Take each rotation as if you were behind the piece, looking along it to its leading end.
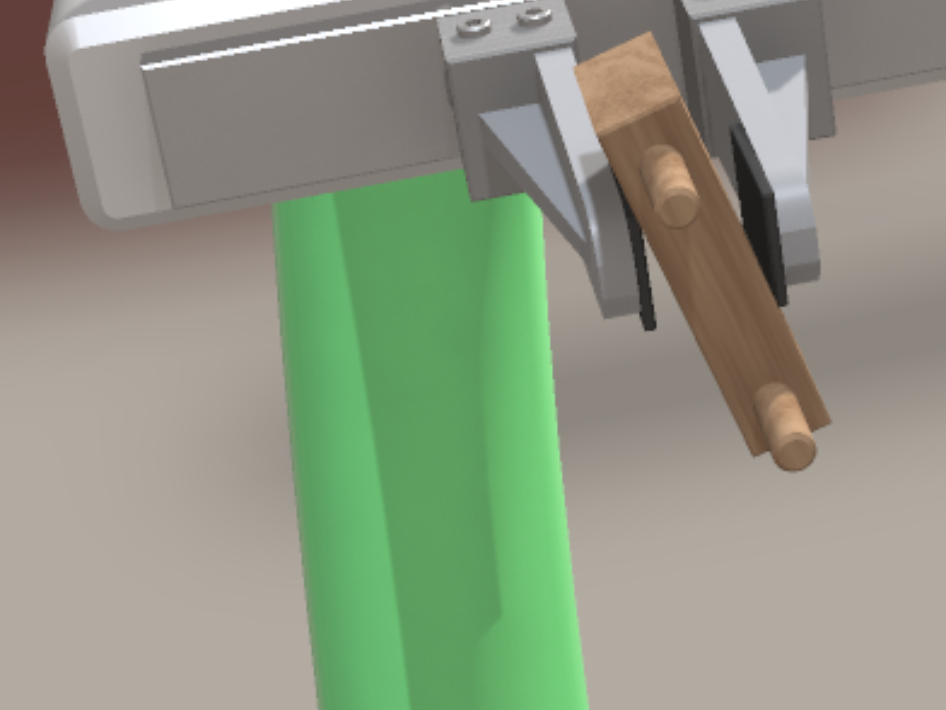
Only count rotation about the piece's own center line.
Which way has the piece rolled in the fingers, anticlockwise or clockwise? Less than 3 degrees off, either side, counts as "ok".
Clockwise
